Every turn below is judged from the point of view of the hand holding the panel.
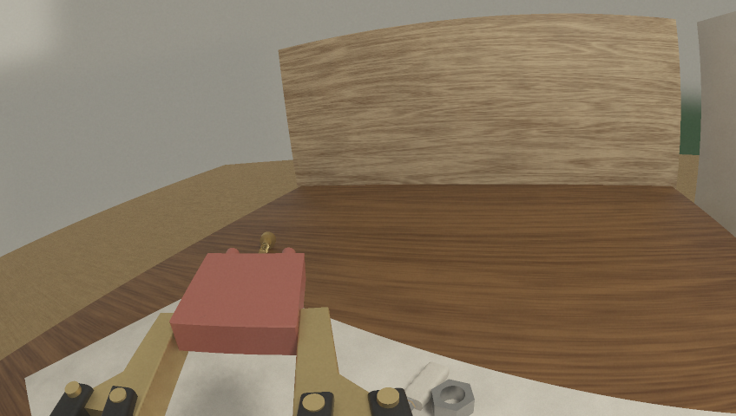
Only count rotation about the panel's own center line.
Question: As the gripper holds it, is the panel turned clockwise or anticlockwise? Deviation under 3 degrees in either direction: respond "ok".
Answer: Clockwise
